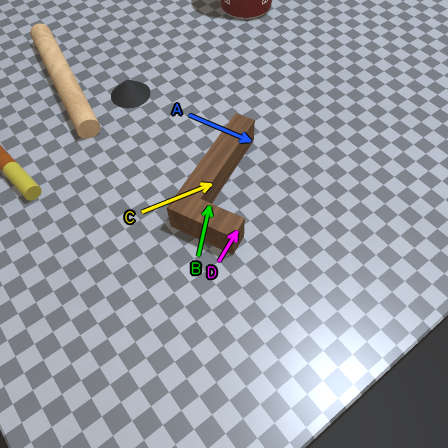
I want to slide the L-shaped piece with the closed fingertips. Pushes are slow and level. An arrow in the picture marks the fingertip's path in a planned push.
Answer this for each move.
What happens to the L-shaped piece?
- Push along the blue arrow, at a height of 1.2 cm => It slides, and turns clockwise by about 15° (seen from above).
